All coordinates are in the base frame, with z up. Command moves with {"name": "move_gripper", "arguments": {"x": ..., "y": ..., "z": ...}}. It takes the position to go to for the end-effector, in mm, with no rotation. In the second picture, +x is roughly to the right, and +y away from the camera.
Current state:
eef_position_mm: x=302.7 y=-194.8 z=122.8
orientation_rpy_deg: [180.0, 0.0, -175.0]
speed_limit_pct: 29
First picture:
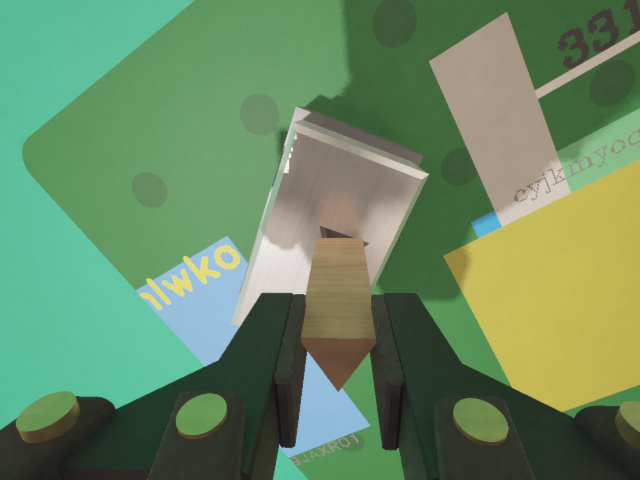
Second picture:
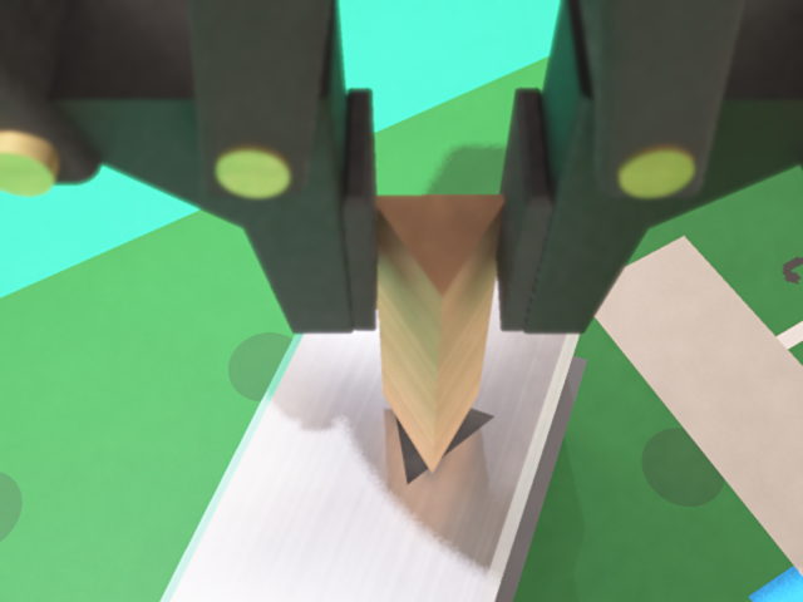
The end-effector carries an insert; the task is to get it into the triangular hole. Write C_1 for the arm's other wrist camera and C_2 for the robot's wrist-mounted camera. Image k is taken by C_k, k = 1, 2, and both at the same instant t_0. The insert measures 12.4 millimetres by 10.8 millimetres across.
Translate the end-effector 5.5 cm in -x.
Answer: {"name": "move_gripper", "arguments": {"x": 247.7, "y": -194.8, "z": 122.8}}
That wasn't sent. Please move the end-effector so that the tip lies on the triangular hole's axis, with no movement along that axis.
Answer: {"name": "move_gripper", "arguments": {"x": 302.7, "y": -194.9, "z": 122.8}}
